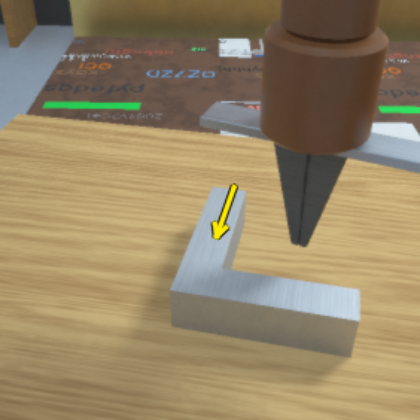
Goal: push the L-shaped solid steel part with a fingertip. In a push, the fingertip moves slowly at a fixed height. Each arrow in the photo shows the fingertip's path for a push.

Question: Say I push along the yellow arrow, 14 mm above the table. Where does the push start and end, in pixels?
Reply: From (234, 186) to (216, 236)

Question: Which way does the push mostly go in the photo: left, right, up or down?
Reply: down

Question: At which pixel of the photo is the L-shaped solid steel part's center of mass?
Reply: (240, 276)

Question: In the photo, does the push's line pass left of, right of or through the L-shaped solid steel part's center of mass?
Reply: Left of it

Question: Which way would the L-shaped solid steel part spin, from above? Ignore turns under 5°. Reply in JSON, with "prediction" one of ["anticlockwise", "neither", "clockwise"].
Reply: {"prediction": "anticlockwise"}
